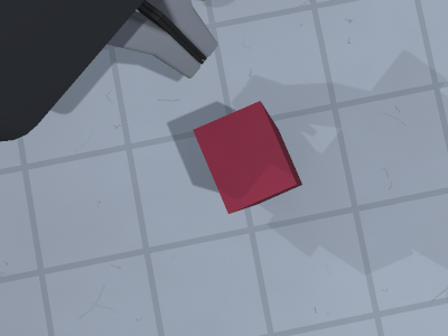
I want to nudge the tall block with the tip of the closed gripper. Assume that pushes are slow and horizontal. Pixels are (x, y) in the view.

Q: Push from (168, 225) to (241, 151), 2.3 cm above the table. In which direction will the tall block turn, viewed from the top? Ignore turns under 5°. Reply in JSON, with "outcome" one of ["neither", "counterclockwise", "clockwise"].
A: {"outcome": "clockwise"}
